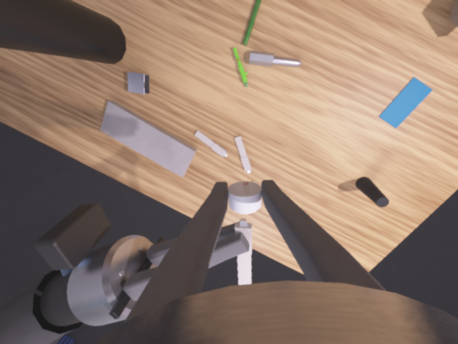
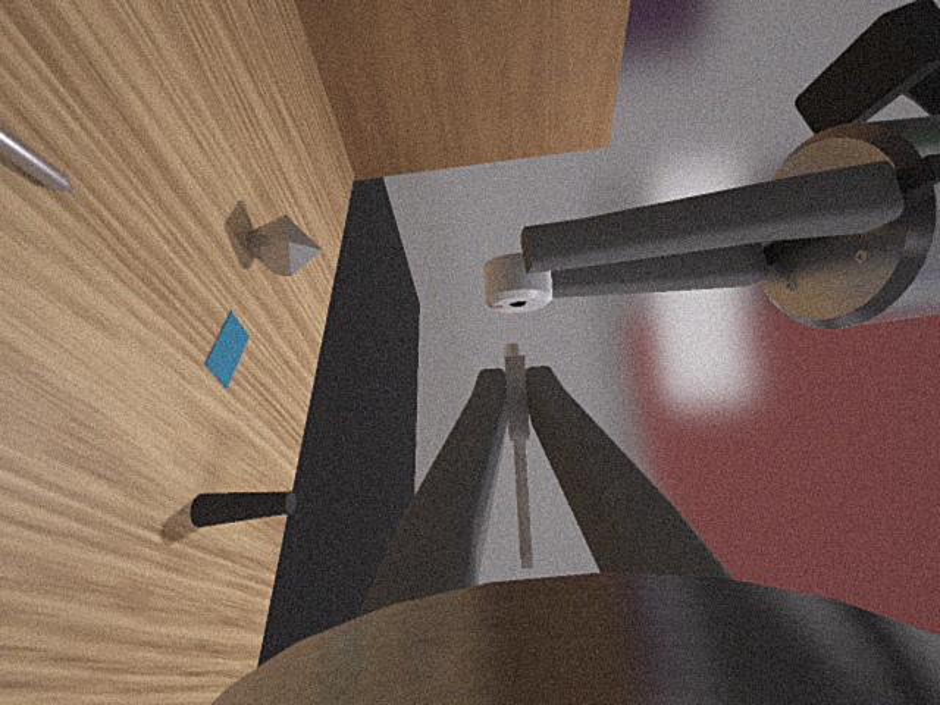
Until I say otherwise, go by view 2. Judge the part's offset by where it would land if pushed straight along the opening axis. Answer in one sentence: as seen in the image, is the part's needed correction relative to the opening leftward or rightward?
Its needed correction is rightward.
